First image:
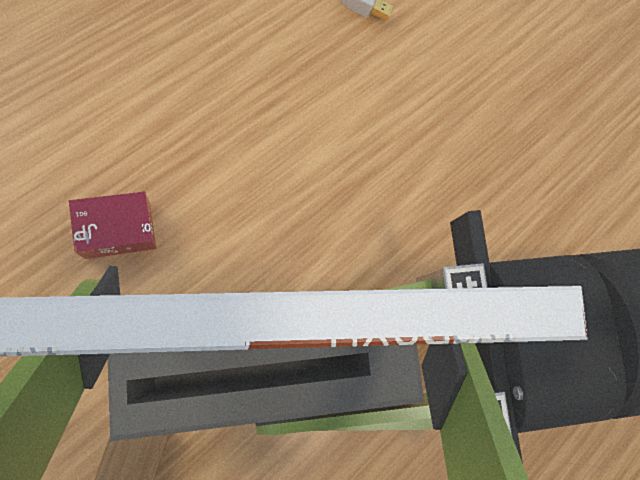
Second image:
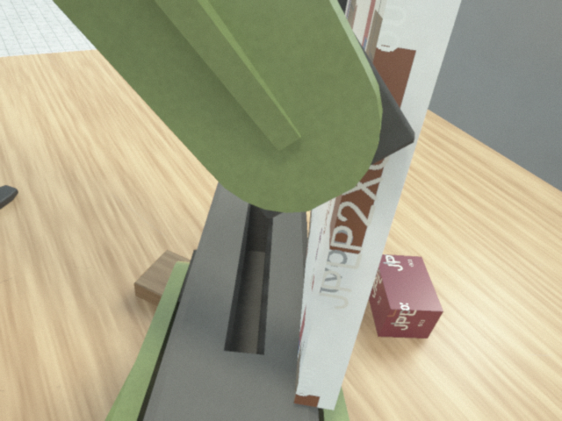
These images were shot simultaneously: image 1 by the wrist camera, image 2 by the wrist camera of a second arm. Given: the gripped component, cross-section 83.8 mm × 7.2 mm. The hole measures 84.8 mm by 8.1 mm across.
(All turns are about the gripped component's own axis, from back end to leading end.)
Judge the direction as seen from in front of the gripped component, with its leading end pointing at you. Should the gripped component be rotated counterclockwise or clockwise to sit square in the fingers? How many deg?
Counterclockwise, 9°
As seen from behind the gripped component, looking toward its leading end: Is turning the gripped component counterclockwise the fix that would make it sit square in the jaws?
No
